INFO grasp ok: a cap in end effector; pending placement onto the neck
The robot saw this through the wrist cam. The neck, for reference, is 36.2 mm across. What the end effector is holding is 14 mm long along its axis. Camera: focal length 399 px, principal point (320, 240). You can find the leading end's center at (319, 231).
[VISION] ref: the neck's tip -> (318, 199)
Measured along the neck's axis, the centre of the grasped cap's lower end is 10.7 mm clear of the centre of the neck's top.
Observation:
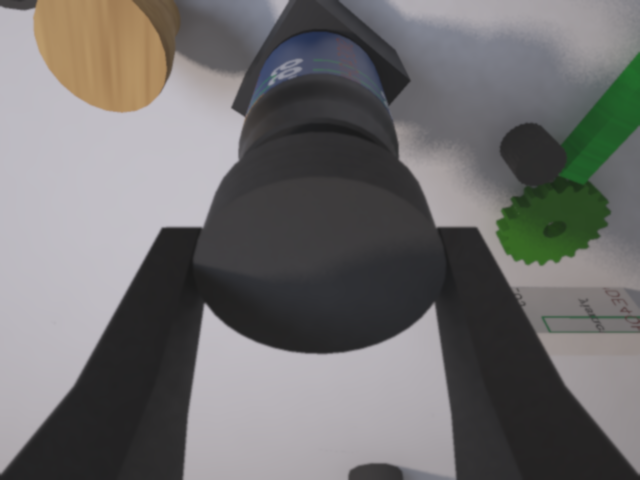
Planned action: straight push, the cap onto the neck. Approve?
Yes. It's lined up and straight, so slide it straight on.
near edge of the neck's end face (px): (318, 122)
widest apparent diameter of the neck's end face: 163 px
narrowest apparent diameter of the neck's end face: 135 px
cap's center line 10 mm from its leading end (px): (319, 268)
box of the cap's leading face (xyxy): [211, 131, 427, 301]
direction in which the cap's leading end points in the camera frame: [0.00, -0.65, 0.76]
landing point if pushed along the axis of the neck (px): (319, 199)
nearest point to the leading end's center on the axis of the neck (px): (318, 231)
